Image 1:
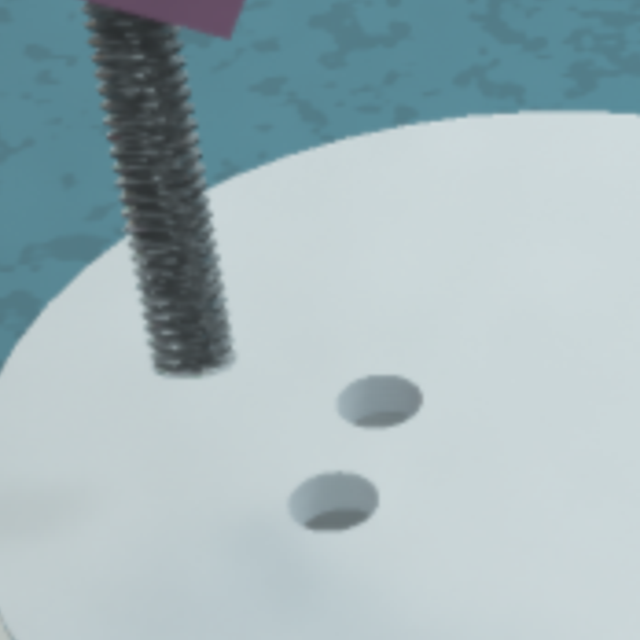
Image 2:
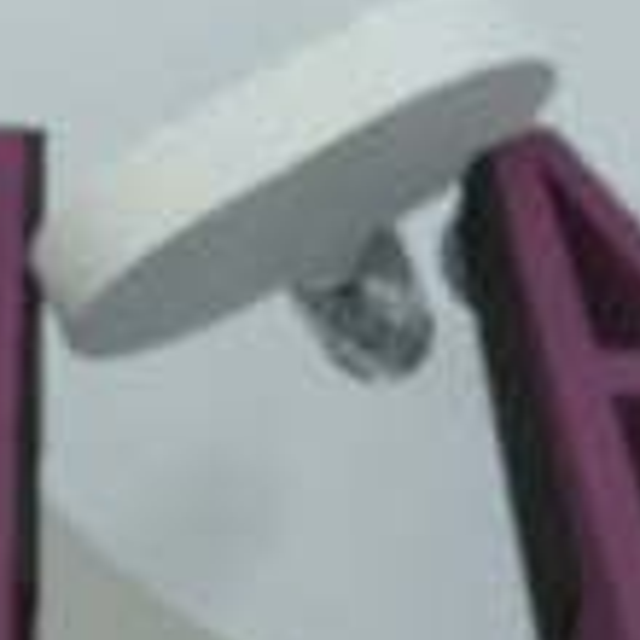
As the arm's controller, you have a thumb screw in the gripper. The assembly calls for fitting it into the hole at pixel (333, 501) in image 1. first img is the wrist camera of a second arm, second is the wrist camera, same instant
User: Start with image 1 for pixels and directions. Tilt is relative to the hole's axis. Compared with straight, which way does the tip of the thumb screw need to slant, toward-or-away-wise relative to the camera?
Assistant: Away from the camera
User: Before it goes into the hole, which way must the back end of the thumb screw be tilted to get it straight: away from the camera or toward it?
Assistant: The back end must be tilted 18° toward the camera.
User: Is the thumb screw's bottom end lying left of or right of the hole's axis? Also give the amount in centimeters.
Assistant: left, 0.98 cm
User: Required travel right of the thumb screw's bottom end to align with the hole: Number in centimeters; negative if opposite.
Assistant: 0.98
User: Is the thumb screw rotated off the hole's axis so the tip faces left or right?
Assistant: left
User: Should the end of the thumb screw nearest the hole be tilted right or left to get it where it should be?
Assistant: right
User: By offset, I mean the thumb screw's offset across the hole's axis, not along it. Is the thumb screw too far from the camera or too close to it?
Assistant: Too far from the camera, by 6.4 mm.
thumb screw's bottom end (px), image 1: (195, 365)
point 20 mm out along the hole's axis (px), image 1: (299, 328)
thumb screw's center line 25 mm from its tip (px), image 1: (142, 80)
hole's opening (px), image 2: (497, 256)
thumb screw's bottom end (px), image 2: (377, 326)
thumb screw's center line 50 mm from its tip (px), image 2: (276, 139)
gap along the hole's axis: 1.34 cm
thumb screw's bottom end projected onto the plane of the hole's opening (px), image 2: (354, 316)
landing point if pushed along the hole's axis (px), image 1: (223, 478)
